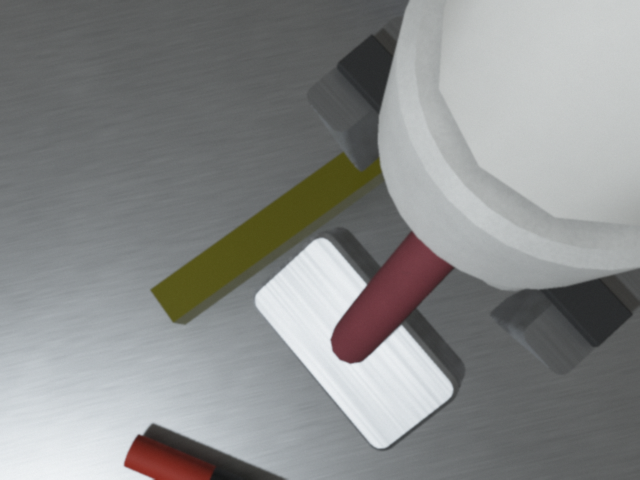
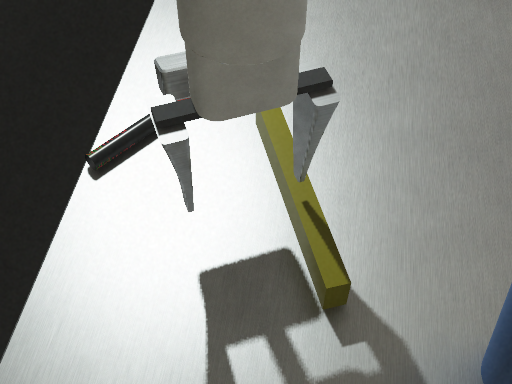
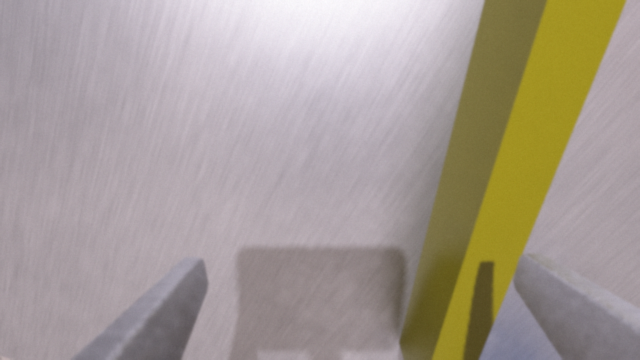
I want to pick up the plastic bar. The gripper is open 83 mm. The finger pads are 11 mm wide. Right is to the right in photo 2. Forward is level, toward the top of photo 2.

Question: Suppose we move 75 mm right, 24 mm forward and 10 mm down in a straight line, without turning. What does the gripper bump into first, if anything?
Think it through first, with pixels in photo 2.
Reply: Path of the gripper's tip: (245, 191) to (340, 176)
Height above the table: 48 mm to 38 mm
Nothing is in the way.
Answer: Nothing
